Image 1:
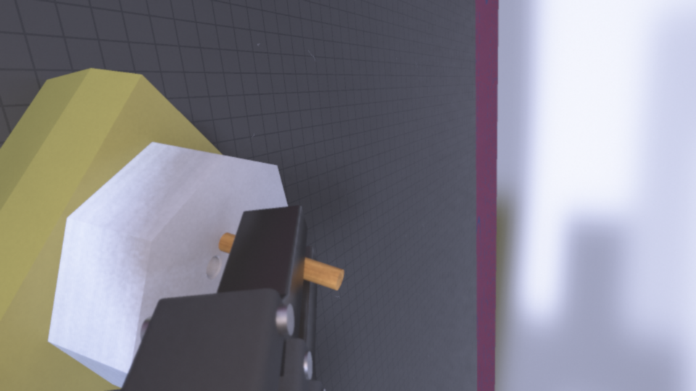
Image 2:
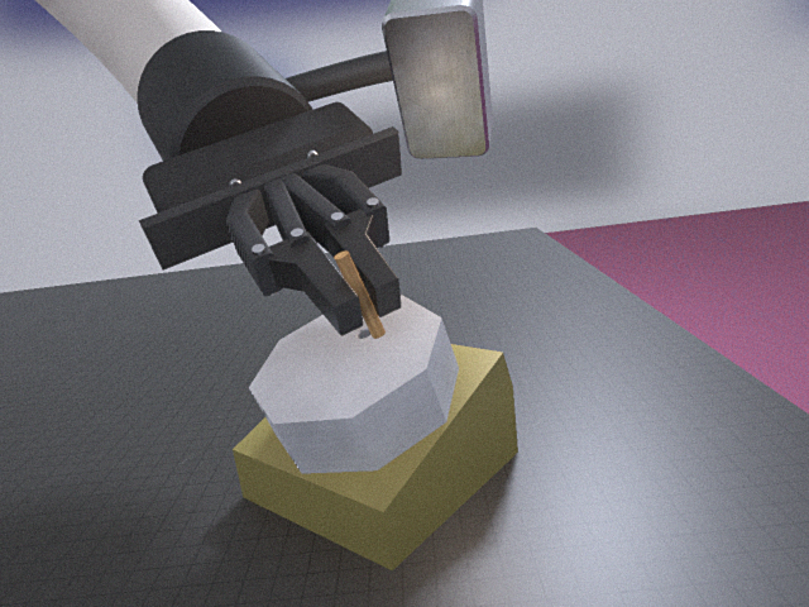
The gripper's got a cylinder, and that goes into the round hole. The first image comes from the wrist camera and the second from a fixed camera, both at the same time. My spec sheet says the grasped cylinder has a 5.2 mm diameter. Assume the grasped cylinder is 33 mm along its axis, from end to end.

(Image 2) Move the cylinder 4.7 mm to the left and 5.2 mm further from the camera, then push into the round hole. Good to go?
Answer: Not yet. Swing the cylinder's tail end 3° to the right and 2° nearer to the camera, pivoting on its tip. Then make that move, and push it straight in.
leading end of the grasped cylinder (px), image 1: (224, 241)
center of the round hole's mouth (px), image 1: (214, 267)
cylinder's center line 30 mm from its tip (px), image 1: (327, 275)
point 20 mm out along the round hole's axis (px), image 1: (282, 286)
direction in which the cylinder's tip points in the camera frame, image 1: [-0.93, -0.24, 0.28]
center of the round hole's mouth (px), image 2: (364, 333)
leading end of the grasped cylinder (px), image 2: (378, 334)
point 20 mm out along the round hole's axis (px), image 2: (344, 287)
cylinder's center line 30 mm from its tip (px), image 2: (345, 263)
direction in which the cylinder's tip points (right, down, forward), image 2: [0.36, 0.82, 0.45]
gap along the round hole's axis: 0.3 mm
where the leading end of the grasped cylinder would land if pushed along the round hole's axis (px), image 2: (379, 334)
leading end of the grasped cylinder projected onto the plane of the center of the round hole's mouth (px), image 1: (223, 241)
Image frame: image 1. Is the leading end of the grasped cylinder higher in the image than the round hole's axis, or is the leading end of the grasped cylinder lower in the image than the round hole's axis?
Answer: higher
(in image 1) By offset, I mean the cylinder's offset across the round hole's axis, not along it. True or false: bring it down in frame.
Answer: True
